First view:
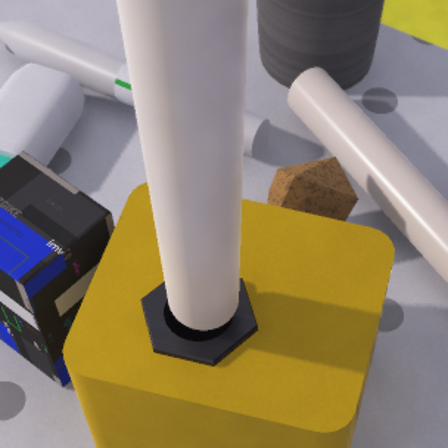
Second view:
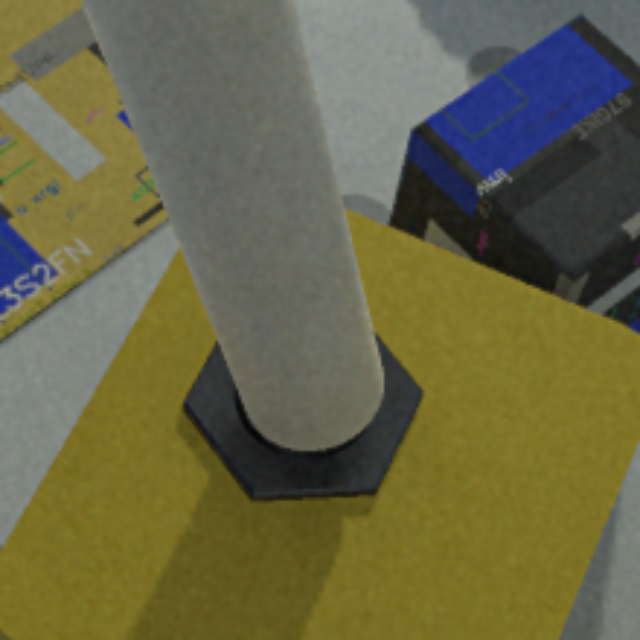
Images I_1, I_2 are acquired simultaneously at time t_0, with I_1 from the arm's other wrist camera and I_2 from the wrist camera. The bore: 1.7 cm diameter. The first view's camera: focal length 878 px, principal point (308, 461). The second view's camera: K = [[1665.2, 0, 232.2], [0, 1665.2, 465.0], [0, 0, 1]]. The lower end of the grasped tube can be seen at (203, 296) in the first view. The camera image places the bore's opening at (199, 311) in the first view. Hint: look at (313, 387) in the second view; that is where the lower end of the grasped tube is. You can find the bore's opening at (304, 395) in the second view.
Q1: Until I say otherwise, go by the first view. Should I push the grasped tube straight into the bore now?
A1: No. Swing the grasped tube's top 14° further from the camera, pivoting on its bottom. Move the grasped tube 1.4 mm to the left and 0.7 mm nearer to the camera. Then push it straight in.
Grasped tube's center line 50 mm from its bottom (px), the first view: (196, 189)
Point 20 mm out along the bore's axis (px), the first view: (193, 258)
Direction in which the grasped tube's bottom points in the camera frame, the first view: [-0.09, 0.21, 0.97]
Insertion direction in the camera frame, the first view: [-0.05, 0.44, 0.90]
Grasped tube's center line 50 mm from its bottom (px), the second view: (229, 124)
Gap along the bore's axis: 4.9 mm
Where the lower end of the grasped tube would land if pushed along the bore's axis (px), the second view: (309, 406)
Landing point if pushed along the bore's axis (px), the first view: (204, 309)
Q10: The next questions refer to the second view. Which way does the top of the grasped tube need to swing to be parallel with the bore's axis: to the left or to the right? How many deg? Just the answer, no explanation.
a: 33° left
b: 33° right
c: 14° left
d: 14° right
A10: d
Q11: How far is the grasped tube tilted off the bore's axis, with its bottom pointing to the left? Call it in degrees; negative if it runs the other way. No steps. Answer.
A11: -14
